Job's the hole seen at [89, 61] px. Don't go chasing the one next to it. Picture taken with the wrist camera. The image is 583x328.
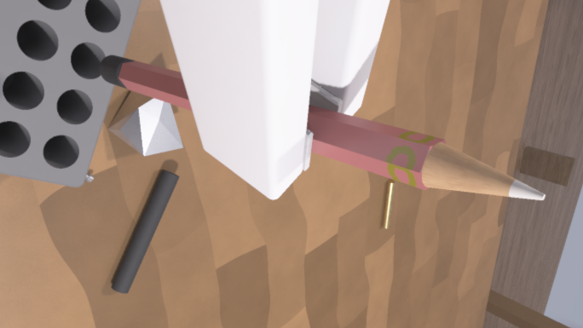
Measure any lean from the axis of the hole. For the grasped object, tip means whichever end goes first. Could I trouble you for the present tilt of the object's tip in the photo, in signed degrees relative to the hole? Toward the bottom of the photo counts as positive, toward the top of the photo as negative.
+2°

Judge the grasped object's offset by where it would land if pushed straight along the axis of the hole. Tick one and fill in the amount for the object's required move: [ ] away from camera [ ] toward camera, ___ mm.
Away from camera, 8 mm
